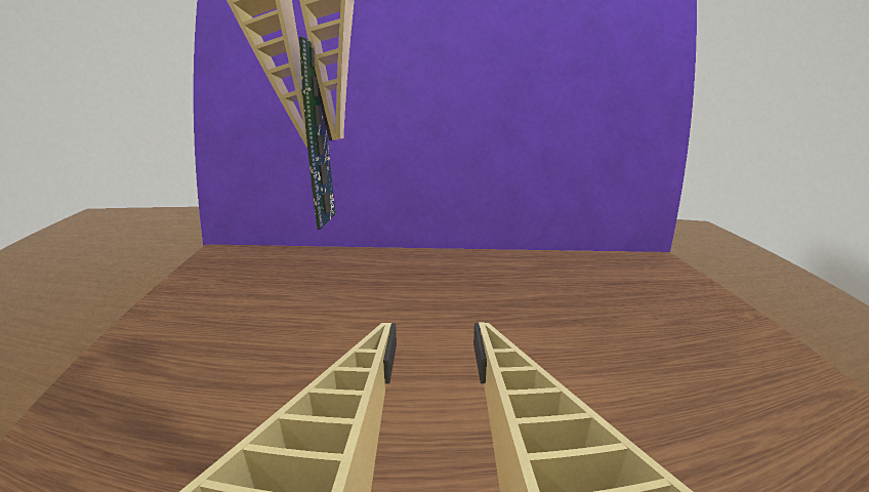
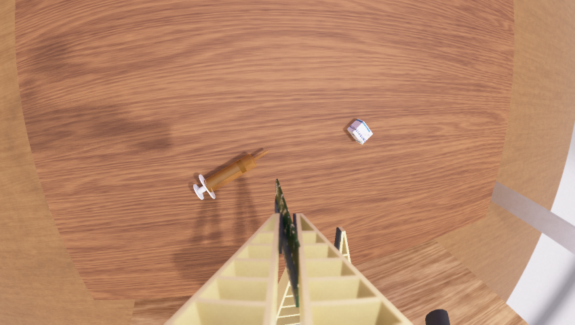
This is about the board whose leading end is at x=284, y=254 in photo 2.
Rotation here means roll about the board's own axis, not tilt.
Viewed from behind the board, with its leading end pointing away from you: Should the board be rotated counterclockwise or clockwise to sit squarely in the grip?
Clockwise
